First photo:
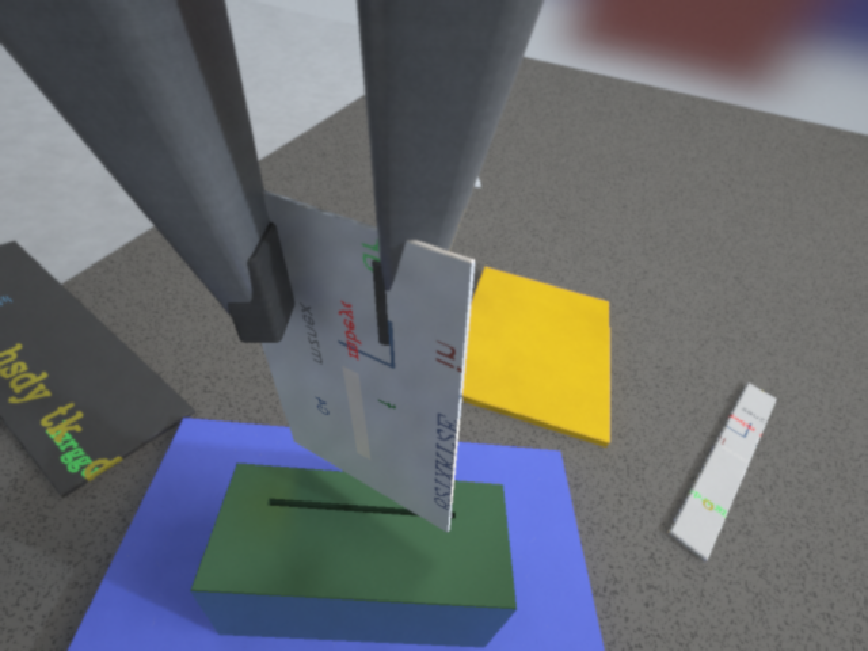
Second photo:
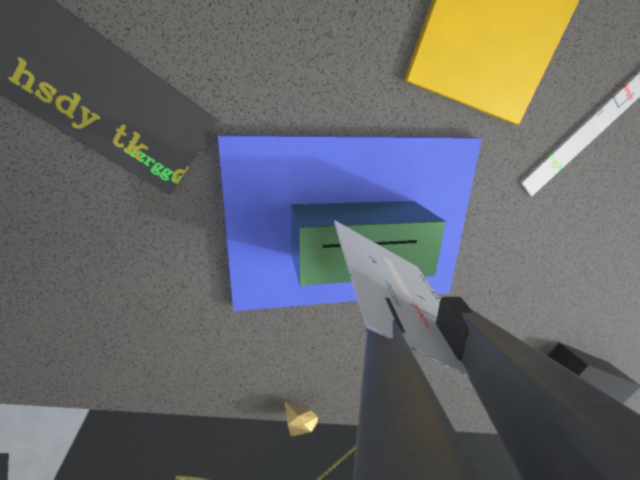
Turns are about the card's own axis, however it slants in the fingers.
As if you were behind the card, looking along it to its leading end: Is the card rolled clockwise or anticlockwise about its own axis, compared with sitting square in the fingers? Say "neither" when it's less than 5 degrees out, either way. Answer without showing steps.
Clockwise
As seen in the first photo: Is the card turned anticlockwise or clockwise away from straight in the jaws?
Clockwise
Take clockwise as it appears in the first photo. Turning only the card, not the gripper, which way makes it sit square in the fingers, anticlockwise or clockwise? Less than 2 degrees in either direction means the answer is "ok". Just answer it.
Anticlockwise
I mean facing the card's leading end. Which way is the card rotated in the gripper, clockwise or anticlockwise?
Anticlockwise
